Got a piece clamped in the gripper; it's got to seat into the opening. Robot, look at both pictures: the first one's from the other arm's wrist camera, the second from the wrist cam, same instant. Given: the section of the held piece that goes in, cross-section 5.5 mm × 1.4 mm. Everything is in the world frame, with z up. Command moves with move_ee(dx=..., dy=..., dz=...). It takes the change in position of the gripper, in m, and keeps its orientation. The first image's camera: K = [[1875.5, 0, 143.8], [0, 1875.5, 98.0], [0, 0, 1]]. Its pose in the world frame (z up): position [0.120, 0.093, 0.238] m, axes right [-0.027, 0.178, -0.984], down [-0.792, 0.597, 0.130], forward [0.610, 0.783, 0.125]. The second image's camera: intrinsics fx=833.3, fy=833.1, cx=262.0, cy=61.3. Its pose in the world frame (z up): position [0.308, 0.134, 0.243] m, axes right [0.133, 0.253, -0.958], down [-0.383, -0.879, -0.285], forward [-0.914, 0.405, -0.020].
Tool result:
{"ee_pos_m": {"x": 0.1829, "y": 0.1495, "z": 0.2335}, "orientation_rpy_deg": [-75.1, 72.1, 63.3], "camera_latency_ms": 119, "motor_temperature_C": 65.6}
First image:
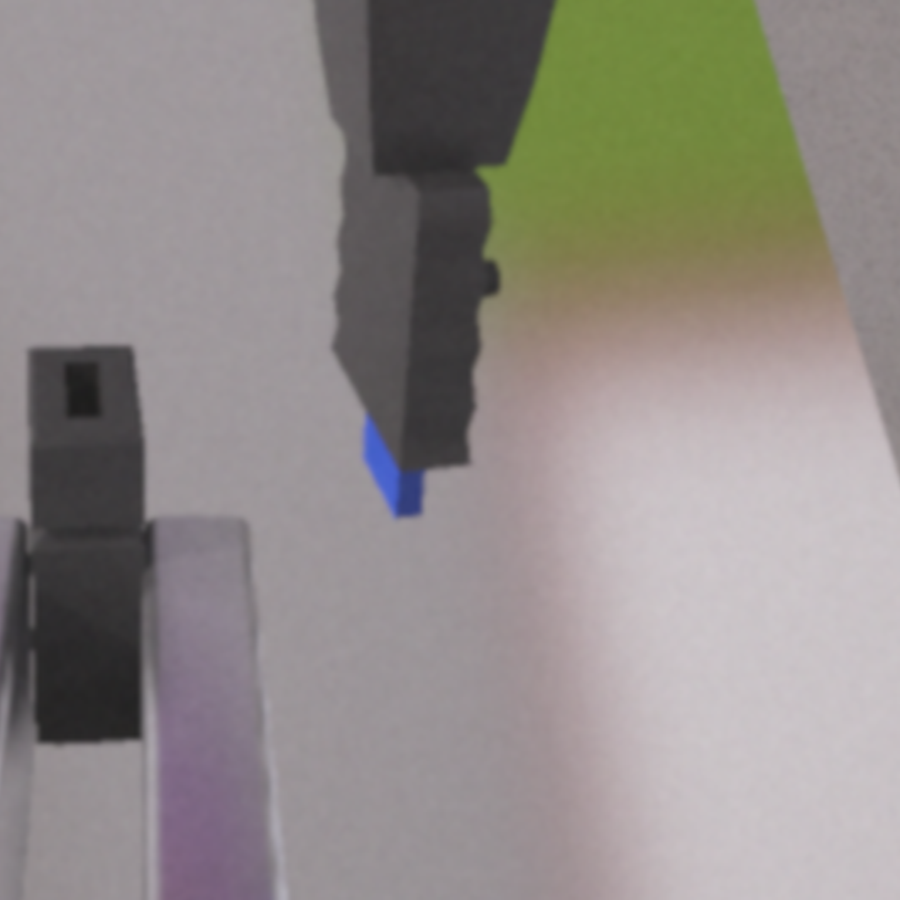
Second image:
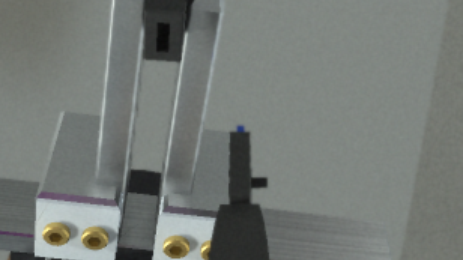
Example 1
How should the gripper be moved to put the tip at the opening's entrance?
move_ee(dx=0.0127, dy=0.0088, dz=0.0180)
